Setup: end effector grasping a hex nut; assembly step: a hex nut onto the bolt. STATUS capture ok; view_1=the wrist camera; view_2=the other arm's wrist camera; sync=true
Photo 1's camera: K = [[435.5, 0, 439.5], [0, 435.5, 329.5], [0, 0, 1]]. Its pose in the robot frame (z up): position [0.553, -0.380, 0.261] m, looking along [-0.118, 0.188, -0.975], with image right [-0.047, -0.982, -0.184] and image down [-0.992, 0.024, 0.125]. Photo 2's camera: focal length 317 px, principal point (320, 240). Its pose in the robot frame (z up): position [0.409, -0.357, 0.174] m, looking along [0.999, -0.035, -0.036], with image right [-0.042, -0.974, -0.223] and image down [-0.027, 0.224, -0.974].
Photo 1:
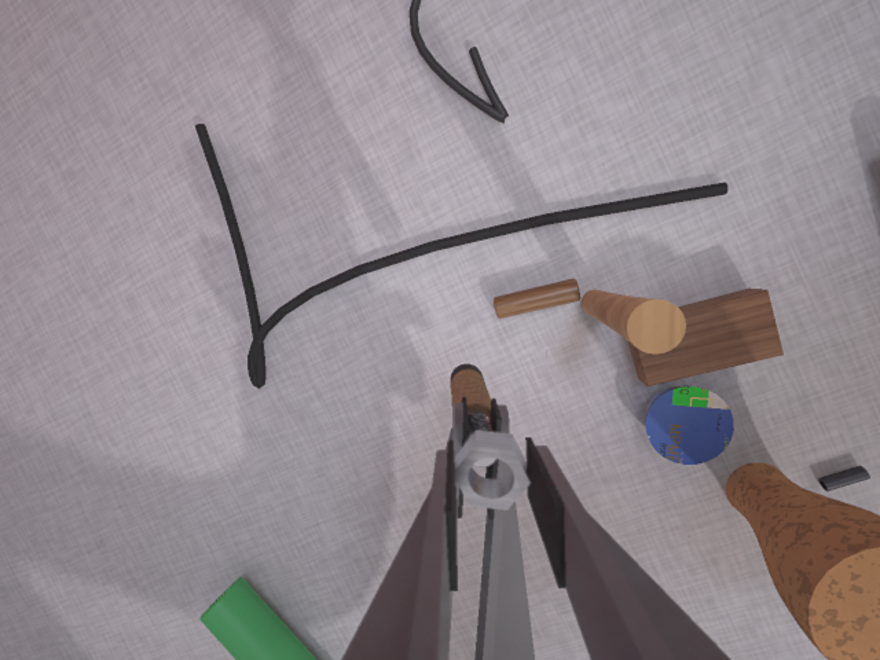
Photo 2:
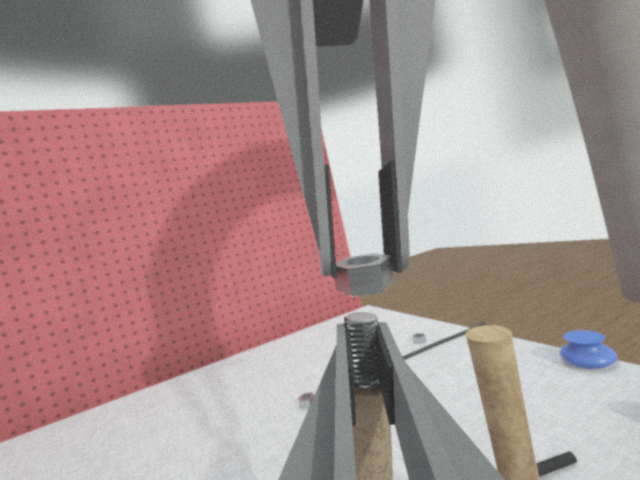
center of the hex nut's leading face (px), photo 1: (491, 460)
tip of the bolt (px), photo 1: (481, 451)
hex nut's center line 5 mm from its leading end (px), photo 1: (491, 470)
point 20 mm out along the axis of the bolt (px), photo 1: (488, 486)
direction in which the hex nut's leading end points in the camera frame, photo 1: [0.13, -0.23, 0.97]
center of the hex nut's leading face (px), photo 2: (365, 286)
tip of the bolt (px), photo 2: (361, 315)
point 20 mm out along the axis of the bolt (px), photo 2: (358, 251)
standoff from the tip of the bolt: 8.7 mm
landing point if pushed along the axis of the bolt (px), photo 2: (366, 314)
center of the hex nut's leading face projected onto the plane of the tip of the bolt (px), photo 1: (488, 446)

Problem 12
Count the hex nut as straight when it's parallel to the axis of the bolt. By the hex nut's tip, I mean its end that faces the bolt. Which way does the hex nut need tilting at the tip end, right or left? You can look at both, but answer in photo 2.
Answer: Left

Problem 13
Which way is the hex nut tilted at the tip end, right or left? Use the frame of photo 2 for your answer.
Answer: Right

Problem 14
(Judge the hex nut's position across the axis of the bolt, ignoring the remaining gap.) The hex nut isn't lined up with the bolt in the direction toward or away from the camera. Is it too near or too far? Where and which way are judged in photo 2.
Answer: Too far

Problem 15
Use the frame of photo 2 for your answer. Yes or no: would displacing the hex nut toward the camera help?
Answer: Yes

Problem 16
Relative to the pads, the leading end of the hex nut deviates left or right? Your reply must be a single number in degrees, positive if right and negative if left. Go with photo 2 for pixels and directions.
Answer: 5.8

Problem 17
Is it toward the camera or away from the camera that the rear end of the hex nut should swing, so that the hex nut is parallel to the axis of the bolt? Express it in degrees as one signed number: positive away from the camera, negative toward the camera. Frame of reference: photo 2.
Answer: 6.6
